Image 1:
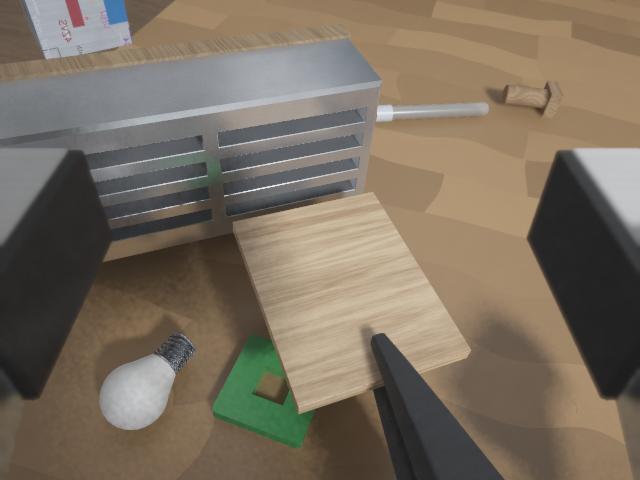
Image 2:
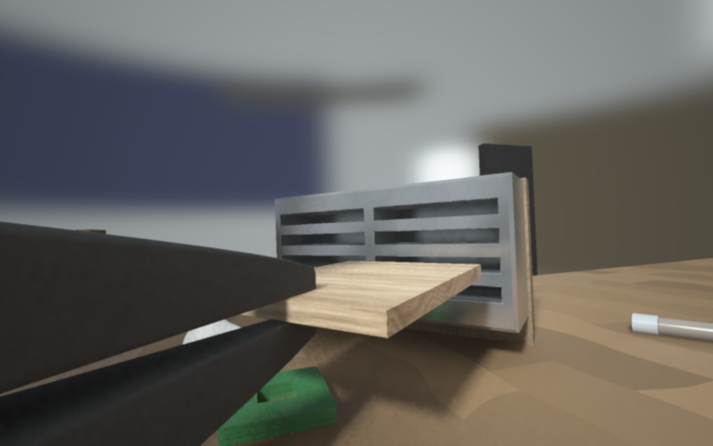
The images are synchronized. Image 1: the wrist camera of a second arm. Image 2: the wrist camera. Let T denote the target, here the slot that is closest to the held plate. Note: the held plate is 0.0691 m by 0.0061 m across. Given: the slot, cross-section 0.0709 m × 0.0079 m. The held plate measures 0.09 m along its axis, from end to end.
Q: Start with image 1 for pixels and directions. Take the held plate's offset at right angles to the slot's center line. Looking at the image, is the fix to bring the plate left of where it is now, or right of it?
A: The fix is to bring it right.

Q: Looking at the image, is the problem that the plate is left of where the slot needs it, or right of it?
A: It's left of it.

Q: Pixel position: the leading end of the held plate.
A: (305, 210)

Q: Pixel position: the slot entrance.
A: (293, 175)

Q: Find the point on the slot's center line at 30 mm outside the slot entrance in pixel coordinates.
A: (314, 217)

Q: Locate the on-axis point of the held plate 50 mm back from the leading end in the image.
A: (345, 294)

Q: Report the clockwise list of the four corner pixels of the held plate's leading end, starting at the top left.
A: (232, 221), (372, 191), (371, 200), (233, 230)

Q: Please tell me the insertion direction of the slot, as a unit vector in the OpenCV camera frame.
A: [-0.35, -0.71, 0.61]

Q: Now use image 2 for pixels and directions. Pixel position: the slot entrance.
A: (431, 263)

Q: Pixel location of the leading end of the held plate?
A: (408, 268)

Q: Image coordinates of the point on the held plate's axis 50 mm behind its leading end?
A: (353, 285)

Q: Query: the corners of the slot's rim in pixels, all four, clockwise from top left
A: (374, 256), (500, 257), (500, 273), (375, 269)

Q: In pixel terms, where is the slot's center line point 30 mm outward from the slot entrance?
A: (409, 270)

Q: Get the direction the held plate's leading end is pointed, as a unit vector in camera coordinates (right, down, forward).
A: [0.54, -0.02, 0.84]

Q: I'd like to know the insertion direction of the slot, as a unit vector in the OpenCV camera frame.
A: [0.54, 0.00, 0.84]

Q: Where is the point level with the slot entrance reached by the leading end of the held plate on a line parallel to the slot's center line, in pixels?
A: (426, 263)

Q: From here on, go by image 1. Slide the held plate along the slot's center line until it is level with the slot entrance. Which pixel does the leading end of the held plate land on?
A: (288, 177)

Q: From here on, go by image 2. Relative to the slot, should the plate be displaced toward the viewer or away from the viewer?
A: Toward the viewer

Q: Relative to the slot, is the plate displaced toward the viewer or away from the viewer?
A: Away from the viewer
